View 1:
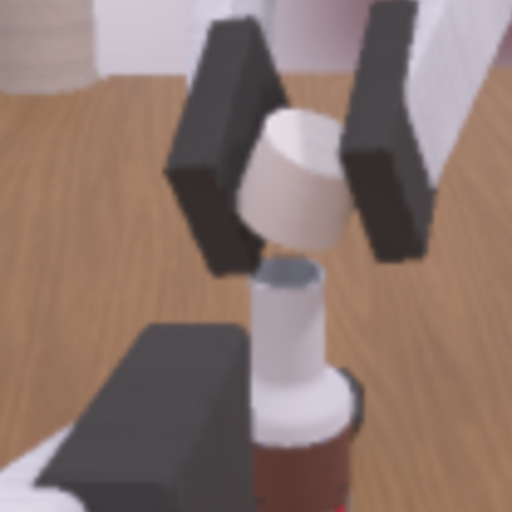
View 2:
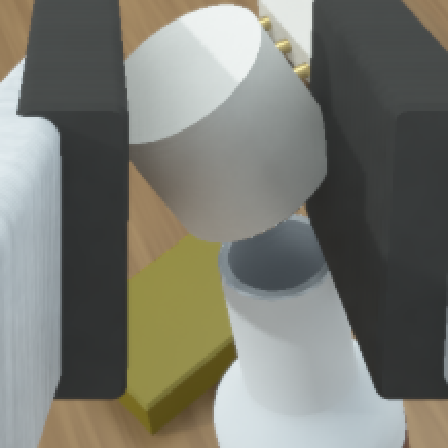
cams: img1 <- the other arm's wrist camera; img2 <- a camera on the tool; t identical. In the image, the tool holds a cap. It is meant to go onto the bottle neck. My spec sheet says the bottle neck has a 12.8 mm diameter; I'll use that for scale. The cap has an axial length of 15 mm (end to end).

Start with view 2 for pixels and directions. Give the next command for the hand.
Tilt the cap's back end 22° right, pivoting on its leading end. Shift the cap 1.0 mm closer to the camera. Then slide it straight on.
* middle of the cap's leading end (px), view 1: [288, 217]
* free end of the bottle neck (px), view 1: [287, 272]
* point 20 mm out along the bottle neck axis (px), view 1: [286, 163]
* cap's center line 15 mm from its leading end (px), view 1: [319, 143]
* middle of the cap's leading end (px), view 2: [256, 172]
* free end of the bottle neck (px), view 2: [277, 253]
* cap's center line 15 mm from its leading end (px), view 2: [179, 72]
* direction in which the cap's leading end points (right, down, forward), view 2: [0.56, 0.72, 0.42]
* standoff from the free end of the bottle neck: 10.7 mm
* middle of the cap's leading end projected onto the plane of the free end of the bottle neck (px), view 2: [271, 247]
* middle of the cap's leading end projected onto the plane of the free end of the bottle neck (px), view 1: [289, 275]
